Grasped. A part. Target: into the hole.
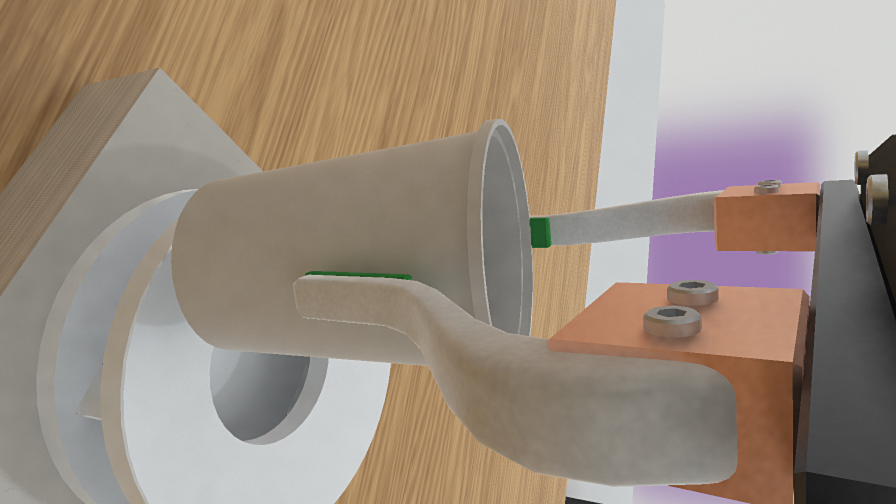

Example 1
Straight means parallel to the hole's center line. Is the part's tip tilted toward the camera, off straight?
Yes.
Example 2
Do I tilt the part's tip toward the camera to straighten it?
No.
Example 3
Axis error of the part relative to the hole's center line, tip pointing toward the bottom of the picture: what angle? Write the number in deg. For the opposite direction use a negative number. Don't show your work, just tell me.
4
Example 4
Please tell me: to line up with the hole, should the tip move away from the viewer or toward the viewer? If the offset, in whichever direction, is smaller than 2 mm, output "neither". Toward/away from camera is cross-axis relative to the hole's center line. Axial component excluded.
away
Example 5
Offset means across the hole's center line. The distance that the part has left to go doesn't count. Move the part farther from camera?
Yes
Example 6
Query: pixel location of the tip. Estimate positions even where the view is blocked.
(234, 264)
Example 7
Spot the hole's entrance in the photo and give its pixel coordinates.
(276, 361)
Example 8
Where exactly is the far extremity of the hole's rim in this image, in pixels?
(328, 360)
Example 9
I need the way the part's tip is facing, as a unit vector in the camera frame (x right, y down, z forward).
[-0.95, 0.05, 0.29]
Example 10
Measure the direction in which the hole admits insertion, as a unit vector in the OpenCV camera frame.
[-0.88, 0.00, 0.47]
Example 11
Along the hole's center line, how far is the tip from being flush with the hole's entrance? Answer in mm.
13.7 mm
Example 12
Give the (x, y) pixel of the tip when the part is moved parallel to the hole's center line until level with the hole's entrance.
(189, 263)
